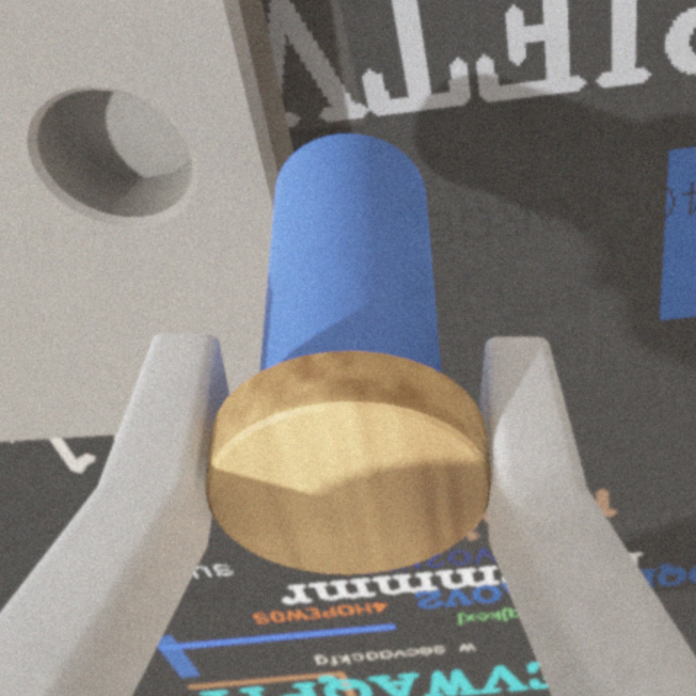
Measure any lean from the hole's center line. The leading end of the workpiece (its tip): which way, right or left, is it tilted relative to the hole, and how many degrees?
Left, 2°
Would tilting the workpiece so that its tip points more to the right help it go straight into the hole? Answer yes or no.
yes
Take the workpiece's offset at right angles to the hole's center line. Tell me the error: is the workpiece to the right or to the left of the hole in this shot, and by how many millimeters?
To the right, 34.5 millimeters
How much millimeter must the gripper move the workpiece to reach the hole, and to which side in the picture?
34.5 mm to the left
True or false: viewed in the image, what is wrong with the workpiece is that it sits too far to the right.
True
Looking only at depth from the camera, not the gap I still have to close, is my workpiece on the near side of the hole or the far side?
It's on the near side.
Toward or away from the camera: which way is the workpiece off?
Toward the camera
